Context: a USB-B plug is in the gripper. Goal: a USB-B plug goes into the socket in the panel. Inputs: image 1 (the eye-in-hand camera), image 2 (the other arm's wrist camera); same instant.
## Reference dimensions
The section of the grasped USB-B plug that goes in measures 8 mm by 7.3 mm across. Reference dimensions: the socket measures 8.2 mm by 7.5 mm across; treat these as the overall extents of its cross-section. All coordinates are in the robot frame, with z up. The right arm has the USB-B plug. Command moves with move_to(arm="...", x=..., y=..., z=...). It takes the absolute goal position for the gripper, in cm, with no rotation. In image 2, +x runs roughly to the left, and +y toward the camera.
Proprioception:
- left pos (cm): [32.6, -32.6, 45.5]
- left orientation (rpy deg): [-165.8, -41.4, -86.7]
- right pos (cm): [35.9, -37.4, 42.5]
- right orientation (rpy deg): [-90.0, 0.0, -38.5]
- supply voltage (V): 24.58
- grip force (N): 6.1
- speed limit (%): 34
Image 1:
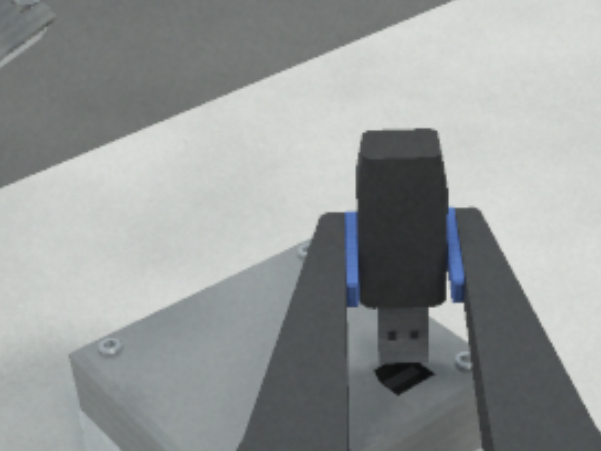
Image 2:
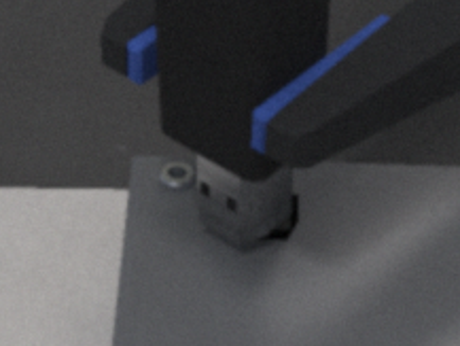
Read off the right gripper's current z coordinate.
42.5
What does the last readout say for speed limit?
34%
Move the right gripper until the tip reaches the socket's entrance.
move_to(arm="right", x=35.7, y=-37.6, z=42.3)
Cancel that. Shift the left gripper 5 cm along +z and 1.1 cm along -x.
move_to(arm="left", x=31.5, y=-32.6, z=50.5)
